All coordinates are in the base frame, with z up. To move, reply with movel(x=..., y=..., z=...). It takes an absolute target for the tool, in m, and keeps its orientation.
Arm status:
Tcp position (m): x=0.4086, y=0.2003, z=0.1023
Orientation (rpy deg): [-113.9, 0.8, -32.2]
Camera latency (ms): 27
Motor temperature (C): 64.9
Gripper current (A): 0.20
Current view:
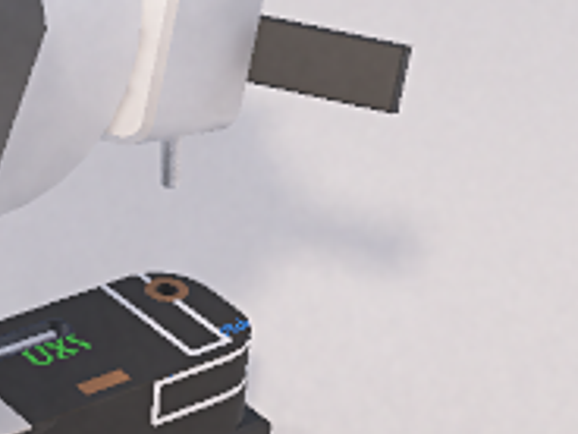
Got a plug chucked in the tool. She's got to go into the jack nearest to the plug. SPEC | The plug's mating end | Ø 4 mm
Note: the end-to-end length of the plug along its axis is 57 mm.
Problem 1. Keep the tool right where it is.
movel(x=0.4086, y=0.2003, z=0.1023)

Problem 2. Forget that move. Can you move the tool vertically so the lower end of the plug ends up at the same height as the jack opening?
movel(x=0.4086, y=0.2003, z=0.0749)
